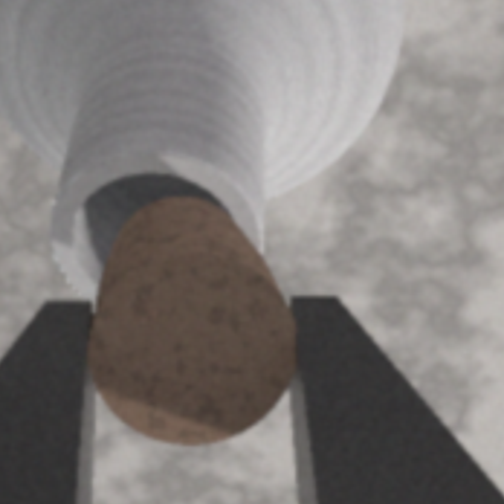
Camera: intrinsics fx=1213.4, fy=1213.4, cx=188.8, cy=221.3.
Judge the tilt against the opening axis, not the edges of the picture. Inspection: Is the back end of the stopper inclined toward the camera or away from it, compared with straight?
The back end is inclined 19° toward the camera.
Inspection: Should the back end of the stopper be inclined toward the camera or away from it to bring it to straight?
The back end should be inclined 19° away from the camera.
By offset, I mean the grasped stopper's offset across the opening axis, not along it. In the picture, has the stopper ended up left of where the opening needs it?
No
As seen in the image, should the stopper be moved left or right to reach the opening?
Left
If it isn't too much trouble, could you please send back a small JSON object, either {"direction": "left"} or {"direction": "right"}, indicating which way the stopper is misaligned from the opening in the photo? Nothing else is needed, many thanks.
{"direction": "right"}
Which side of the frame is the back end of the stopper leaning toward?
Right
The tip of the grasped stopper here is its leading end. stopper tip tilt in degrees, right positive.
-5
